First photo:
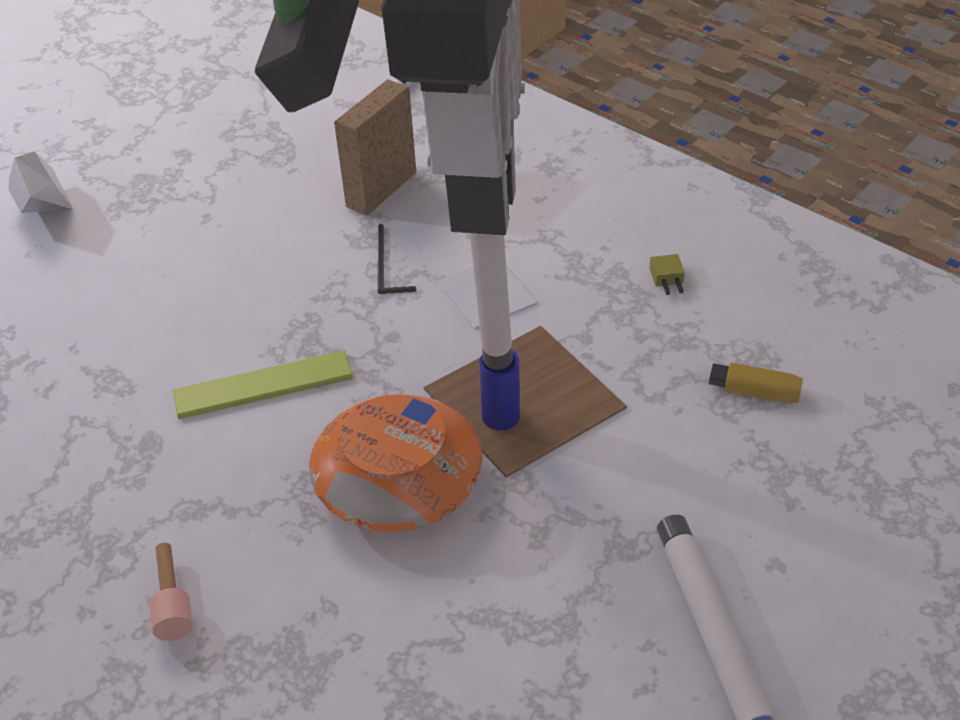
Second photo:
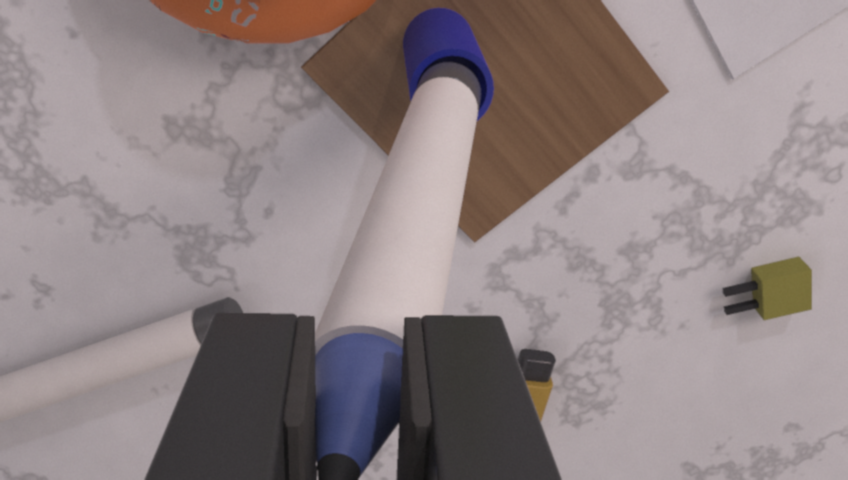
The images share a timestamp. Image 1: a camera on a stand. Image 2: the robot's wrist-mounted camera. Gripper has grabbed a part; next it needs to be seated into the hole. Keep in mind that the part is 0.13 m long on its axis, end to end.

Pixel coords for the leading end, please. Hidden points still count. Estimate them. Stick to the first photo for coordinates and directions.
(497, 358)
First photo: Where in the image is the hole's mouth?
(499, 360)
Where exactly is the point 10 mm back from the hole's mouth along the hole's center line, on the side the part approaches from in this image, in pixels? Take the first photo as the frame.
(498, 347)
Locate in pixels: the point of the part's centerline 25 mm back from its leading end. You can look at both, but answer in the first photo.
(495, 330)
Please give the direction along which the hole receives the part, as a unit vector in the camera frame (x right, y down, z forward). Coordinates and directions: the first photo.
[0.03, 0.69, 0.72]
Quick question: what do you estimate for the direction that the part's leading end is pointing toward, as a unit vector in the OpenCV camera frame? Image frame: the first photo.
[0.06, 0.55, 0.83]
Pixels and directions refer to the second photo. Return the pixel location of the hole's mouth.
(451, 90)
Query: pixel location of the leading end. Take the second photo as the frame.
(449, 92)
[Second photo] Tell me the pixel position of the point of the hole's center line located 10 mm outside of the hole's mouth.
(455, 104)
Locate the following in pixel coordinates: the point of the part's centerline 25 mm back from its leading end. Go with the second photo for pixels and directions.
(438, 128)
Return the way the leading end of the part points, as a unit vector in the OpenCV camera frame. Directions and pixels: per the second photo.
[0.12, -0.47, 0.88]
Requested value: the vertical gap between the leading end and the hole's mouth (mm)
2.9
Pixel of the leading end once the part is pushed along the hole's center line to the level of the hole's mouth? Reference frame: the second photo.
(448, 88)
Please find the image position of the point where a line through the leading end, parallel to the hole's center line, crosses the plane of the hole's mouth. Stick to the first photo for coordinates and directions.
(498, 362)
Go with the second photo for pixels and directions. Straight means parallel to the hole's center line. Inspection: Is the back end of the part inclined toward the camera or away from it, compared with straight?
The back end is inclined 3° toward the camera.
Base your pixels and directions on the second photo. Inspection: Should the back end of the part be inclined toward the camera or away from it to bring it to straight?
The back end should be inclined 3° away from the camera.
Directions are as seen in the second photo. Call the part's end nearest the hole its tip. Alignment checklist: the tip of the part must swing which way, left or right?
left
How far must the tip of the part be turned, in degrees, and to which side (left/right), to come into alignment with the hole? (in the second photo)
10 degrees, left
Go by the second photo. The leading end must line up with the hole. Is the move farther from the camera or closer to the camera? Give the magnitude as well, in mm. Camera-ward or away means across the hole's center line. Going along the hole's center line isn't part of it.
0.8 mm farther
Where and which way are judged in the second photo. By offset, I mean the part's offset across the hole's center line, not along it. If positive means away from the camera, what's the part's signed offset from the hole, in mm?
-0.8 mm
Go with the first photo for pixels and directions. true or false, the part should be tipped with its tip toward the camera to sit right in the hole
true
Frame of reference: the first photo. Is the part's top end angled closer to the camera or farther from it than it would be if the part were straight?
It's angled closer to the camera.
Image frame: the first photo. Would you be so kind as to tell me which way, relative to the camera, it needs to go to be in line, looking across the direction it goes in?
Away from the camera
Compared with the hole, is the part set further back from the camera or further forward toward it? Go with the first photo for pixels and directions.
Further forward
